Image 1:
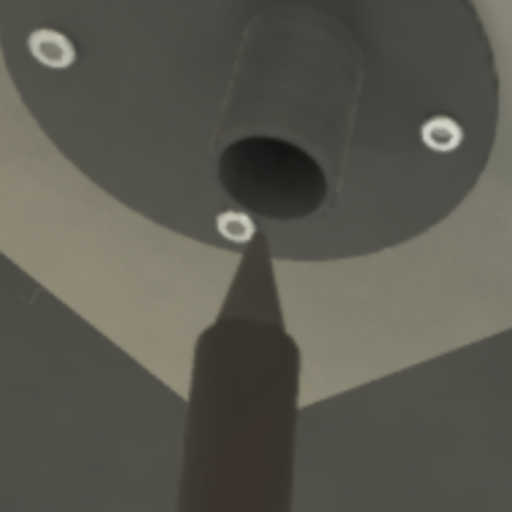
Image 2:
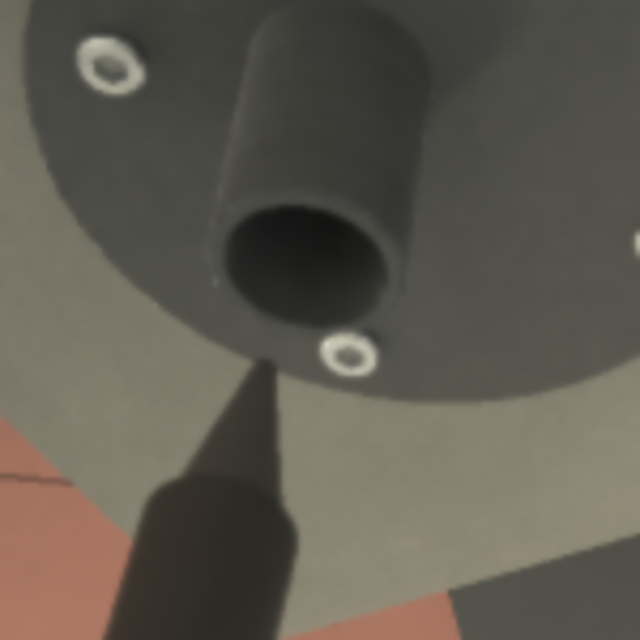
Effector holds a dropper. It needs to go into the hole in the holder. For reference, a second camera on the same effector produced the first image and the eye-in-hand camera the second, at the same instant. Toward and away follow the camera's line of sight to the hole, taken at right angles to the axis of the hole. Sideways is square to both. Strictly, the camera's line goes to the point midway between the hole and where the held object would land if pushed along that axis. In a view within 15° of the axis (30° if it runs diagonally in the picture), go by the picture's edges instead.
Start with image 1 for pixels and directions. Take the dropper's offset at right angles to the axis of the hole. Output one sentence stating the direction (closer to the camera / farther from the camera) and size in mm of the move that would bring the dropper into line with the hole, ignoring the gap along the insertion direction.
Move it 1.8 mm farther from the camera.
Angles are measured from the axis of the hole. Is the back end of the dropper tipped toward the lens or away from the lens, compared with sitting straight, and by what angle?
Toward the lens, 4°
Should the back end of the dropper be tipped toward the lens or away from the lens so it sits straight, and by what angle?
Away from the lens, 4°
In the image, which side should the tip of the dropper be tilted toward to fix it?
Right
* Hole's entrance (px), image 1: [272, 179]
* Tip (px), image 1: [258, 237]
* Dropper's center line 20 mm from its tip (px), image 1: [247, 356]
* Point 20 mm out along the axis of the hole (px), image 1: [244, 291]
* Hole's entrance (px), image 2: [306, 268]
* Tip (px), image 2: [265, 366]
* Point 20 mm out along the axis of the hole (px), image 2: [274, 444]
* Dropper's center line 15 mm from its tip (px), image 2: [231, 490]
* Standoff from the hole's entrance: 12.4 mm
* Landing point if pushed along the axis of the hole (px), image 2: [285, 259]
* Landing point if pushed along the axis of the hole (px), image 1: [276, 169]
